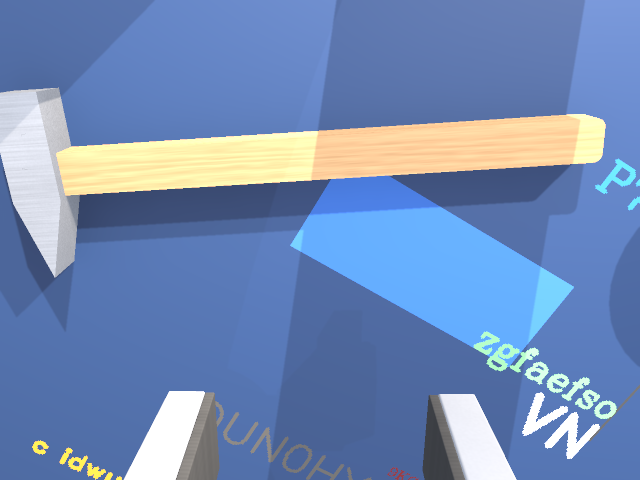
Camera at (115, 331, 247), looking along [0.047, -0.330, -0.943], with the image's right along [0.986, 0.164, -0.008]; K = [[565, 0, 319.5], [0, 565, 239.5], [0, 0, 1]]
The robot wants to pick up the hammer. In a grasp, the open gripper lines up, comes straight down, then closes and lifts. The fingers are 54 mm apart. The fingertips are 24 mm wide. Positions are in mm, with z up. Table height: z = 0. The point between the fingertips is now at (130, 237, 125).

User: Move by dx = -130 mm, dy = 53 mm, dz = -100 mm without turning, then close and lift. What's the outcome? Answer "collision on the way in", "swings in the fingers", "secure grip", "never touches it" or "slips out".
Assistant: never touches it

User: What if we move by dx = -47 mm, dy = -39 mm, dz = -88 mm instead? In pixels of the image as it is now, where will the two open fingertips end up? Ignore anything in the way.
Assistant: (135, 355) and (261, 357)

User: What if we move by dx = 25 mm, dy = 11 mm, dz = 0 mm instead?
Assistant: (318, 407) and (530, 409)
